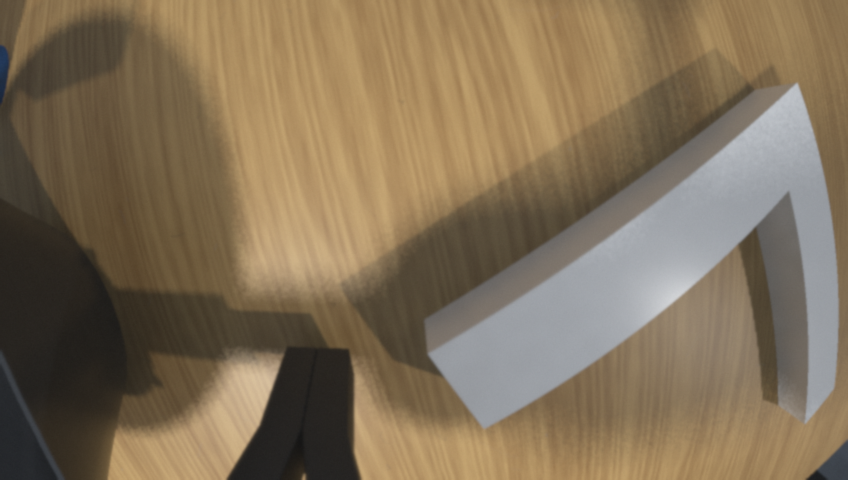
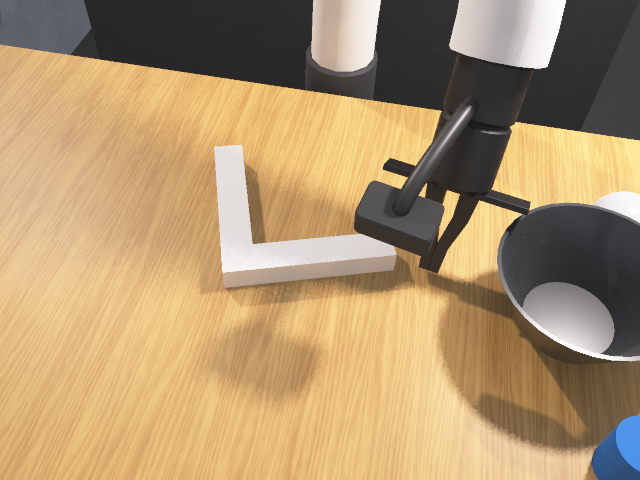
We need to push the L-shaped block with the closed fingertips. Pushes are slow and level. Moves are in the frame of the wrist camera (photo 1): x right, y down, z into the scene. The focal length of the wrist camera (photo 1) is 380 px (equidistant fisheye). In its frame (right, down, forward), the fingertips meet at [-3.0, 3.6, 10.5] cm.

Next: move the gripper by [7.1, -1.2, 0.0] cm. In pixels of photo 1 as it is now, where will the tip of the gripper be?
[563, 320]

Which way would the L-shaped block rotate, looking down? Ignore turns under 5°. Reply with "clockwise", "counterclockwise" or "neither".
neither

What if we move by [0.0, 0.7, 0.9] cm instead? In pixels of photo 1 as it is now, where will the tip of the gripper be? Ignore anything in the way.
[329, 373]

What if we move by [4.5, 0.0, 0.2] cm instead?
[473, 361]

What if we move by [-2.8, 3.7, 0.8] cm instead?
[260, 443]

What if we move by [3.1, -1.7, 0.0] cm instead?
[426, 306]
